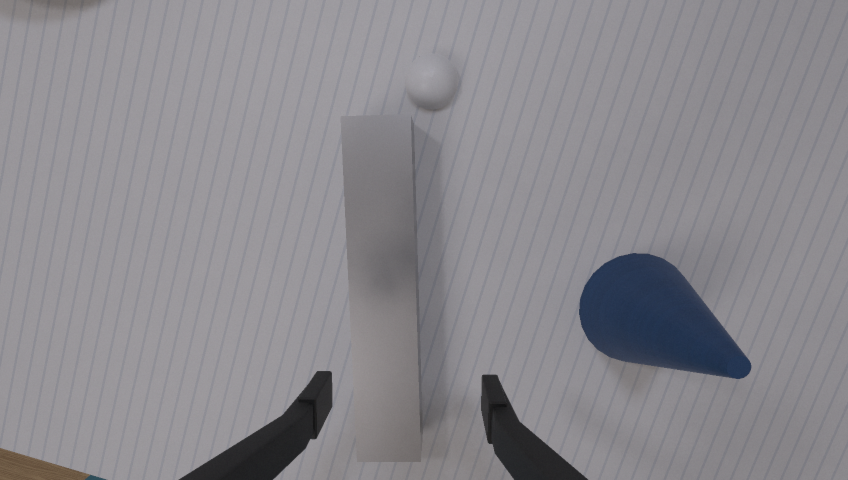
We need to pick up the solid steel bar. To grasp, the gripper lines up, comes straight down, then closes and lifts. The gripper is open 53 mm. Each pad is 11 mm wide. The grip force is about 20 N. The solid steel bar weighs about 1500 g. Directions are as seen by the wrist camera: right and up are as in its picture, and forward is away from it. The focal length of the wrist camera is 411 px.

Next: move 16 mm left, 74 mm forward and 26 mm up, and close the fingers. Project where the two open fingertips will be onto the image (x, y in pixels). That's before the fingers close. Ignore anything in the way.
[334, 291] and [432, 292]

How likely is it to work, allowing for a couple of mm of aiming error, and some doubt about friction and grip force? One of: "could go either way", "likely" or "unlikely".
could go either way

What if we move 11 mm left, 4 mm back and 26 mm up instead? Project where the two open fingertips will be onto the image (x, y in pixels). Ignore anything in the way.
[299, 317] and [451, 320]

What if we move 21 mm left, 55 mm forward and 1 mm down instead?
[314, 351] and [422, 353]

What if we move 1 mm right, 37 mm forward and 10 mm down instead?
[353, 380] and [471, 383]

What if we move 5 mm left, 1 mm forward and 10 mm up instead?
[318, 361] and [465, 364]

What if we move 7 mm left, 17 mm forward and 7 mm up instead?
[325, 355] and [458, 357]

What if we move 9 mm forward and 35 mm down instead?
[338, 472] and [477, 476]

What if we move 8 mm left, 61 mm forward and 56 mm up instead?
[343, 235] and [448, 236]

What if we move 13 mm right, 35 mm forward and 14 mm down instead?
[379, 392] and [499, 395]
